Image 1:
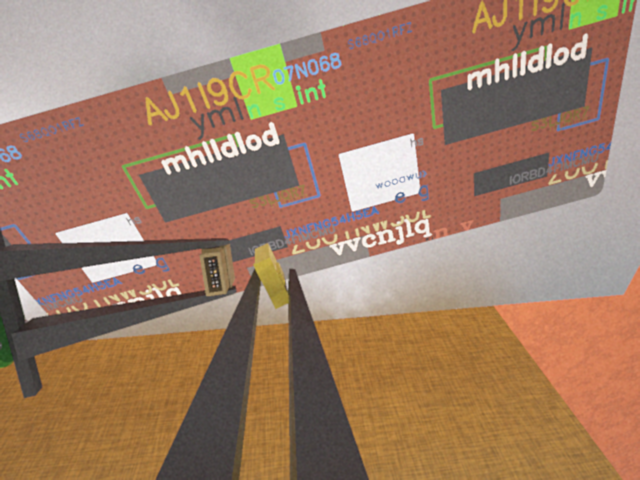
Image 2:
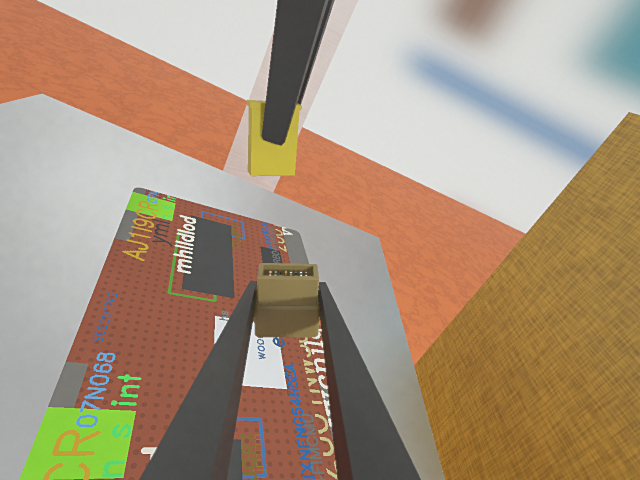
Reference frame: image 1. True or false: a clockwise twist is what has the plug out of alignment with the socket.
False
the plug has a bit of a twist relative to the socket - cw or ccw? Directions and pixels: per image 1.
ccw
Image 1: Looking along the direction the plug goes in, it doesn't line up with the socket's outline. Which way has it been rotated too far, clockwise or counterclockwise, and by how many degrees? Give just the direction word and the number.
counterclockwise 17
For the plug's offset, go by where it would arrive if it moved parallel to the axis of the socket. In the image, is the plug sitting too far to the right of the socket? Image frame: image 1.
Yes
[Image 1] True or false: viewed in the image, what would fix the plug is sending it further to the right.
False
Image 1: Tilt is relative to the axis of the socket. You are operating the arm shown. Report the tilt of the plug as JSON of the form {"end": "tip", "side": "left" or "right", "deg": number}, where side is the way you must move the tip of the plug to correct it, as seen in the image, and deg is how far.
{"end": "tip", "side": "right", "deg": 3}
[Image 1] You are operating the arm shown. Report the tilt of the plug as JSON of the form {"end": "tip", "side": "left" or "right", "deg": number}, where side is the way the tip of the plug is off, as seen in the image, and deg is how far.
{"end": "tip", "side": "left", "deg": 3}
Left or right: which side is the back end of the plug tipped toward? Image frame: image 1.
Right
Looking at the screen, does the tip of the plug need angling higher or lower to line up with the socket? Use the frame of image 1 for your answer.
Lower
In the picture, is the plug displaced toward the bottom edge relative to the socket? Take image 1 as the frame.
No
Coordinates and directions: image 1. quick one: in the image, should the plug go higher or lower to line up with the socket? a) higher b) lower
b
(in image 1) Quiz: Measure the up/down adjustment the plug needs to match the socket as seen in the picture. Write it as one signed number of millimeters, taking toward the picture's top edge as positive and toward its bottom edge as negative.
-12 mm
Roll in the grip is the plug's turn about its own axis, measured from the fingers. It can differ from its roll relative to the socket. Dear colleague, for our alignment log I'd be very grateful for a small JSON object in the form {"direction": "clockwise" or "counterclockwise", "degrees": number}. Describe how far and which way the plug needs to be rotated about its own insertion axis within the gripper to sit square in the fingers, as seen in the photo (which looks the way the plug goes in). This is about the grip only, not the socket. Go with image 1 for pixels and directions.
{"direction": "clockwise", "degrees": 27}
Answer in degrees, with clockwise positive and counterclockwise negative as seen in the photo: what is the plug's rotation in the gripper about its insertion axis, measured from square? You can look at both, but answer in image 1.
-27°
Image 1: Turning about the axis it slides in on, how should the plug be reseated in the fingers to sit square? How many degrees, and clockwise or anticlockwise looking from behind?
27 degrees clockwise
